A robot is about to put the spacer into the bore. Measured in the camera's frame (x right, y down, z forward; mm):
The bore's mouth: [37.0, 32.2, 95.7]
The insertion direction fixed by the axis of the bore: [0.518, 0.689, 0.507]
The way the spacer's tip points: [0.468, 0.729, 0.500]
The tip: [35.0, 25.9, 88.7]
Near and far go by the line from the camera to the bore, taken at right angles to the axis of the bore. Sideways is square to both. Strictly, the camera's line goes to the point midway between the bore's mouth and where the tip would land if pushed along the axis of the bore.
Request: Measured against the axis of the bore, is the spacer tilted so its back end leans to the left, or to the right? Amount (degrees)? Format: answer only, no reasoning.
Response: right, 4 deg
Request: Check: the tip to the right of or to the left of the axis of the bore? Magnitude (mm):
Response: right, 3 mm
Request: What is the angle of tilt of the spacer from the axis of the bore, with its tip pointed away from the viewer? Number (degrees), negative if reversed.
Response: -1
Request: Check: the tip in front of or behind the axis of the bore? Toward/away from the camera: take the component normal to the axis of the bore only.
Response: in front
